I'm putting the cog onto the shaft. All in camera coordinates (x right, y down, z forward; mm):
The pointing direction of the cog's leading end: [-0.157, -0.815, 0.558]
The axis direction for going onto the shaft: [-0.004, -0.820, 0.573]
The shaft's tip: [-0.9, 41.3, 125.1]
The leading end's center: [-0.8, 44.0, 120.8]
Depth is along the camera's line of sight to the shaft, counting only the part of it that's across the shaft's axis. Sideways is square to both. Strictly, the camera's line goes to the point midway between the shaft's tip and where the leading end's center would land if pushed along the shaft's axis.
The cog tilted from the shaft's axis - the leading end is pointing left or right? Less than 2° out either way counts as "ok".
Left
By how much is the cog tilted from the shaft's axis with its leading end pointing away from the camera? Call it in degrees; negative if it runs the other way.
-0.5
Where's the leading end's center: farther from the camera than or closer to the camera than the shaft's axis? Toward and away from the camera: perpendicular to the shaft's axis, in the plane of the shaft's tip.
Closer
